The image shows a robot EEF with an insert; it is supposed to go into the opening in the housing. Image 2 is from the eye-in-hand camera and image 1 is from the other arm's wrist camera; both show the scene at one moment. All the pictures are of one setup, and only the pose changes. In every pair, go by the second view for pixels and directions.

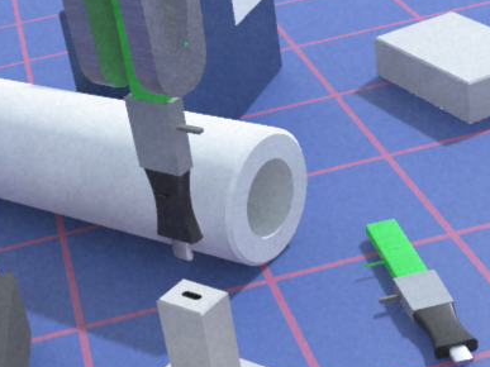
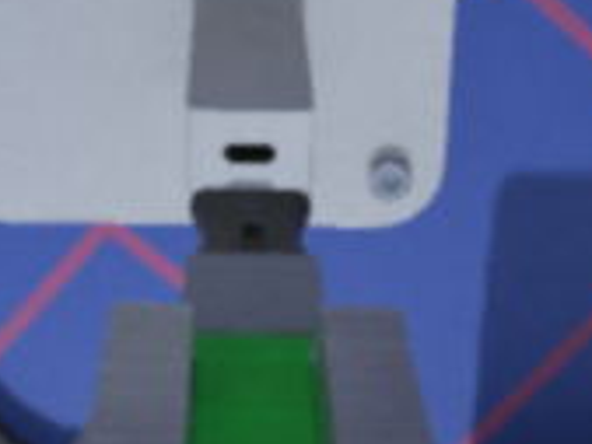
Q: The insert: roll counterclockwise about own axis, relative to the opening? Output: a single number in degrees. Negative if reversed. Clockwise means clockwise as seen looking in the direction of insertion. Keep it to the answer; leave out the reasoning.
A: 0
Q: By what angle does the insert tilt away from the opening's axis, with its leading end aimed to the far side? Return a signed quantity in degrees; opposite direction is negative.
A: 0
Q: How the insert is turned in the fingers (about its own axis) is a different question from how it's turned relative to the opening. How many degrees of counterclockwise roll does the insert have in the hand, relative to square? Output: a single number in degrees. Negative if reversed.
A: 0
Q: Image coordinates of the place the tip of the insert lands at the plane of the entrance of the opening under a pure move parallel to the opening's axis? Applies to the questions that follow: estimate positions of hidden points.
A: (249, 153)
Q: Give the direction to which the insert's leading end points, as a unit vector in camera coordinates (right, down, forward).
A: [-0.01, -0.42, 0.91]
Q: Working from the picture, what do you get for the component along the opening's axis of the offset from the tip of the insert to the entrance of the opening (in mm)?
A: 8.7

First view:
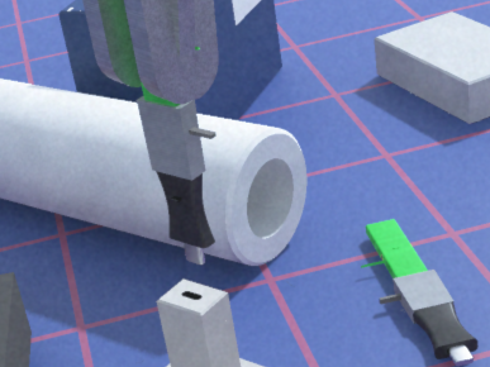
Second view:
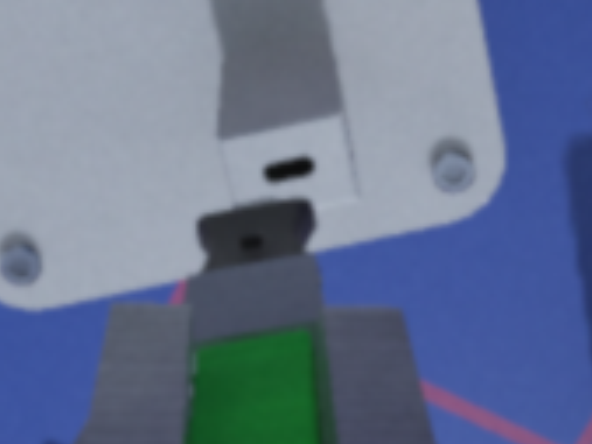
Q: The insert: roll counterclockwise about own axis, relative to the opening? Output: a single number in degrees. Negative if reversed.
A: -2
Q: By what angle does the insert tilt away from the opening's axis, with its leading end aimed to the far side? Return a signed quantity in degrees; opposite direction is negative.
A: 0
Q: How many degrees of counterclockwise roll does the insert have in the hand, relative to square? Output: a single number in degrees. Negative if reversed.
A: 12
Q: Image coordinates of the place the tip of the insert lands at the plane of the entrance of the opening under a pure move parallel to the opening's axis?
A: (256, 176)
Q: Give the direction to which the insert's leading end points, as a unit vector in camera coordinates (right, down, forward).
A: [0.00, -0.38, 0.93]
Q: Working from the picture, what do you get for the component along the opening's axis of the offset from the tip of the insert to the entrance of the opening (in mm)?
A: 8.6

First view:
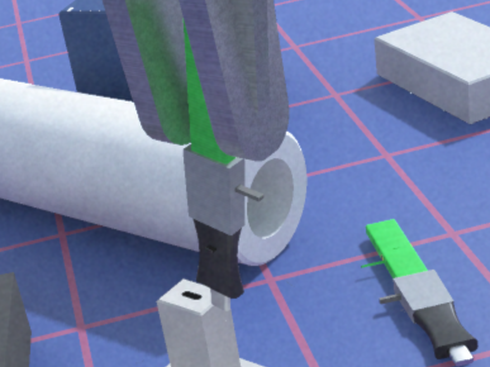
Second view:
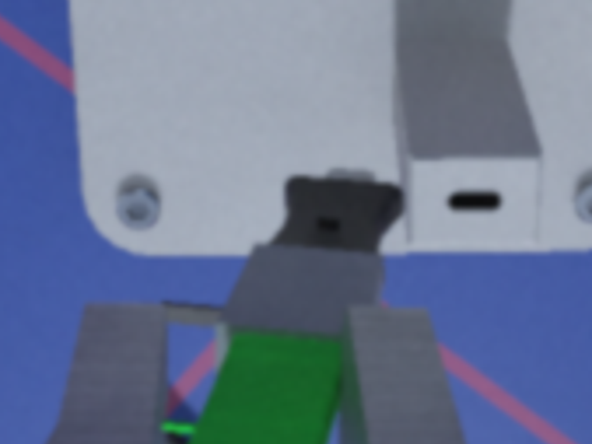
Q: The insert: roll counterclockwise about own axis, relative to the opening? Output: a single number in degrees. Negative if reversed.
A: -3
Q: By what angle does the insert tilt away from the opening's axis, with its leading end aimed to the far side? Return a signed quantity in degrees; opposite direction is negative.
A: 2
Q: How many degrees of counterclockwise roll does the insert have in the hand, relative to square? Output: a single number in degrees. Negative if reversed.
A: 0
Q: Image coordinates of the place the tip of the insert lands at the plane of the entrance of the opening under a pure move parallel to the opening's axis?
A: (350, 163)
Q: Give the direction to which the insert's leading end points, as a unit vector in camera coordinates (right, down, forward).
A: [0.17, -0.44, 0.88]
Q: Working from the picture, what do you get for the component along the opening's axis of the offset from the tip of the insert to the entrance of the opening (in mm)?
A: 3.0

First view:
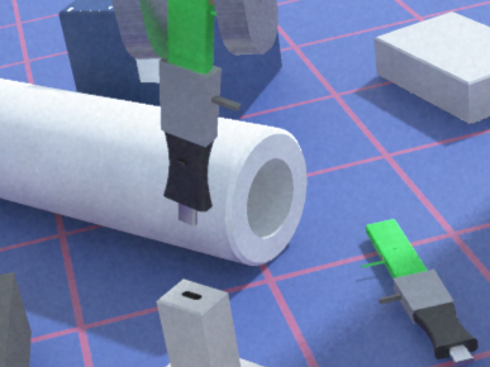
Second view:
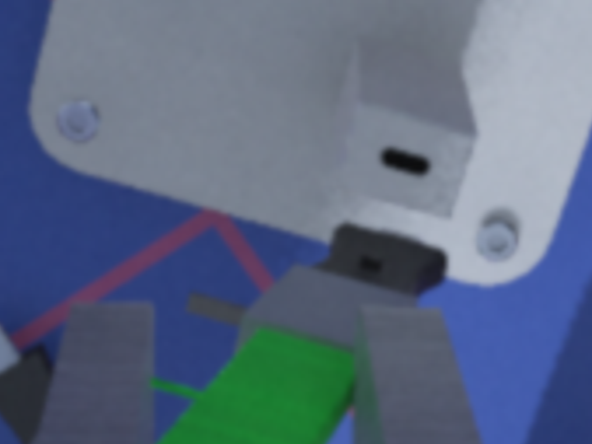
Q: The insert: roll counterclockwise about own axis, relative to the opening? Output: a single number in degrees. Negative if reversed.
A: 4
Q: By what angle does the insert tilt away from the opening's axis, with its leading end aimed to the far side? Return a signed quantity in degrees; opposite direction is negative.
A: 4
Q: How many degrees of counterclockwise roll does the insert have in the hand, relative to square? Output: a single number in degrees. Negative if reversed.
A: -11
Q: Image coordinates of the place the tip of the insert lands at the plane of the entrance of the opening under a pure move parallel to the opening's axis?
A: (396, 191)
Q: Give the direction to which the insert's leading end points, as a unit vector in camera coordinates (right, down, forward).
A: [0.25, -0.30, 0.92]
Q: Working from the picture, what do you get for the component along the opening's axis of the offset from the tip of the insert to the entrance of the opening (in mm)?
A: 14.7
